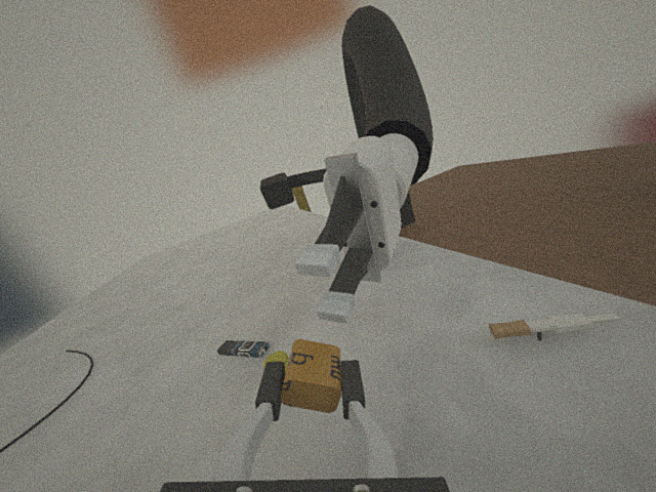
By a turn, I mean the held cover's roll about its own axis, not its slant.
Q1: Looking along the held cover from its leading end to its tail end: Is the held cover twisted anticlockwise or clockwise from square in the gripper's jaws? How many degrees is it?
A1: anticlockwise, 13°

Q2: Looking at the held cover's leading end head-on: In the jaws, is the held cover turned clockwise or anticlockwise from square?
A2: anticlockwise

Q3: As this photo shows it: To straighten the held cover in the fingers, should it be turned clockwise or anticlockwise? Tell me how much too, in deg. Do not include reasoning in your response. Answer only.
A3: anticlockwise, 13°
